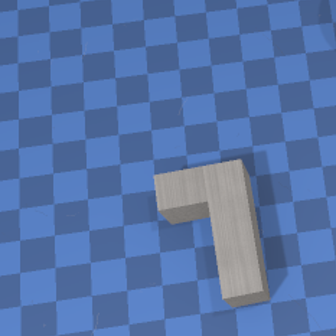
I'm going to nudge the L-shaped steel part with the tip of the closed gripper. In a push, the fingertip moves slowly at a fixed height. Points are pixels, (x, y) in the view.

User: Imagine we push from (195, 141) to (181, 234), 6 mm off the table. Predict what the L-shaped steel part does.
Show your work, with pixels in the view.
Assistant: In the view, it goes mostly down.
The center of mass is at (223, 223).
The push's line passes left of the center of mass.
Pushing down, left of the center of mass, turns it counterclockwise.
Answer: It slides, and turns counterclockwise by about 45° (seen from above).
